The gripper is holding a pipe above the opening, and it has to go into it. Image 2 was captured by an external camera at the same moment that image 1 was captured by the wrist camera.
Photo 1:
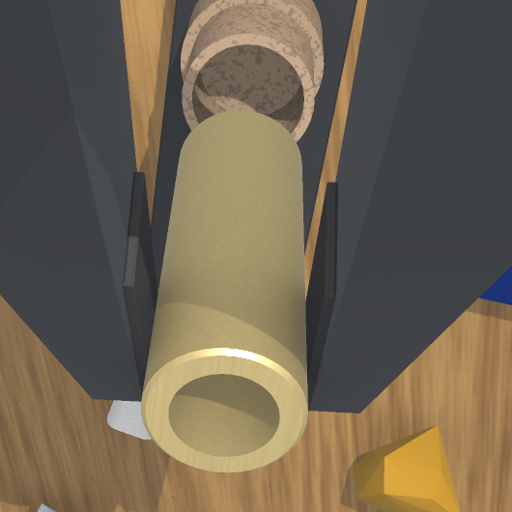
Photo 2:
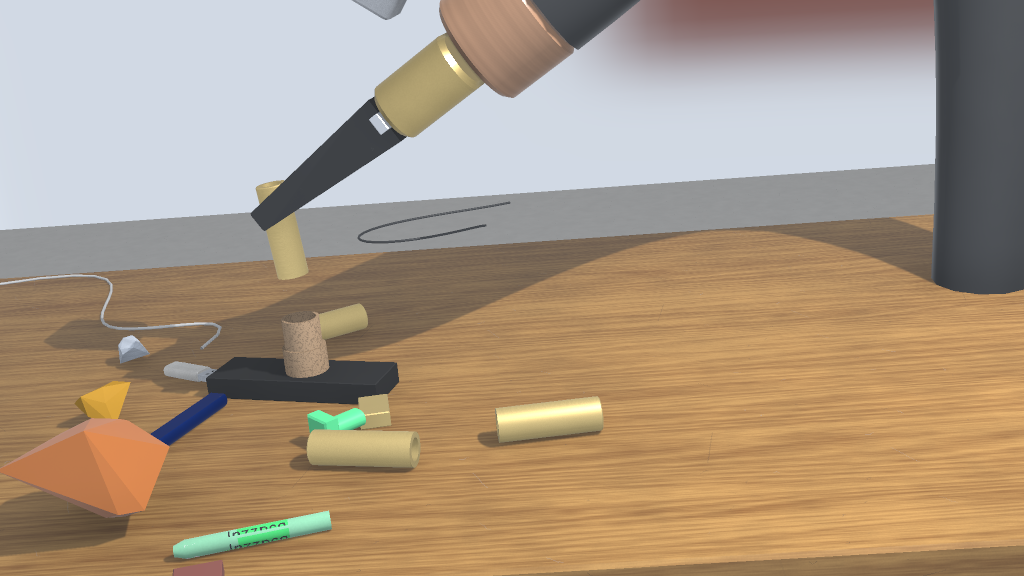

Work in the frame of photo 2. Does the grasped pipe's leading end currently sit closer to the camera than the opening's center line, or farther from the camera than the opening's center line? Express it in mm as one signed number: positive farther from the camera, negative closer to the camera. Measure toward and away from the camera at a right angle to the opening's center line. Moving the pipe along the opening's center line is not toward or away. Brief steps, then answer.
Photo 2: leading end at [293, 274], opening at [300, 317]
Photo 1: leading end at [240, 167], opening at [247, 100]
Let g be the gap along the axis, d the offset away from photo 2's camera, and s the offset to the right in photo 2
s ≈ -0.3 mm
In photo 2 it looks 27.5 mm out along the axis: 0.95 g + 0.31 d = 27.5
In photo 1 it looks 0.0 mm across the axis (right is positive): -0.89 d - 0.45 s = 0.0
Solving: g = 28.9 mm, d = 0.2 mm
So: 0.2
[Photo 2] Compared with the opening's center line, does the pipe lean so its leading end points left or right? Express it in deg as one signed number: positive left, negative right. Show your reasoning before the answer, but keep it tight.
Leading end at [293, 274]
50 mm back along its center line: [274, 198]
If it were straight, that would be at [282, 197]
The difference has a component of 7.4 px left
At about 1.65 px/mm, that's 7.4 / 1.65 = 4.5 mm
Its tail end leans asin(4.5 / 50) = 5° that way, so its leading end points right
So: -5
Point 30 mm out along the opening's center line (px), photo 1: [240, 168]
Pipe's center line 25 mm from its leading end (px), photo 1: [234, 254]
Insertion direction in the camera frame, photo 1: [0.06, -0.57, 0.82]
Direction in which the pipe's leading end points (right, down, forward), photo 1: [0.04, -0.64, 0.77]
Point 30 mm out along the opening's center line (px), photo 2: [293, 272]
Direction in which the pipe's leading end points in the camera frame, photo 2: [0.17, 0.94, 0.30]
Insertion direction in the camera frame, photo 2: [0.08, 0.95, 0.31]
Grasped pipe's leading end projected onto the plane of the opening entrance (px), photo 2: [299, 317]
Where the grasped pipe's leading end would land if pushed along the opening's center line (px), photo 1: [247, 101]
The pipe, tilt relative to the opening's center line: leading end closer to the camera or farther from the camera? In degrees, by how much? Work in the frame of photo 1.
5° closer
